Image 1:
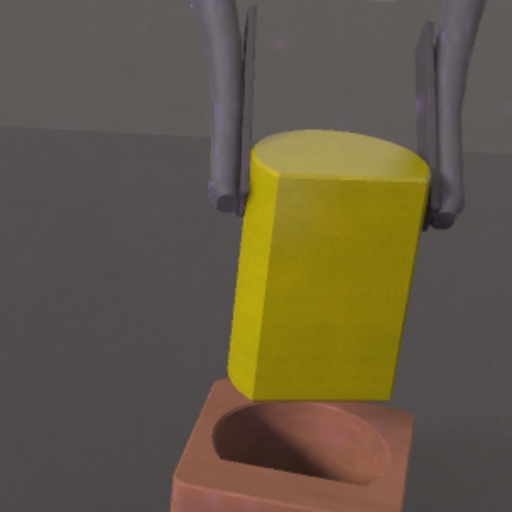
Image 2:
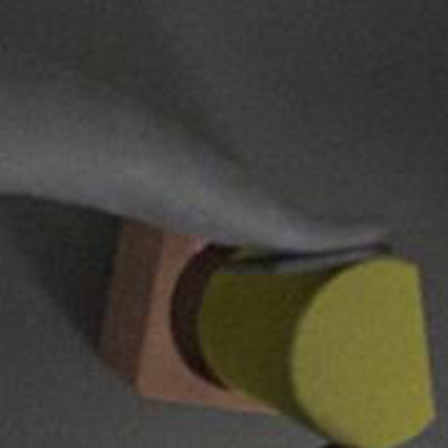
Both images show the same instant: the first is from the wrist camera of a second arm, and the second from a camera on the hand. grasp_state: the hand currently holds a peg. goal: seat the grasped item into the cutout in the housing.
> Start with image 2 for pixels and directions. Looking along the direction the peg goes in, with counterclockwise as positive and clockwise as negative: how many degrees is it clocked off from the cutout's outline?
20°
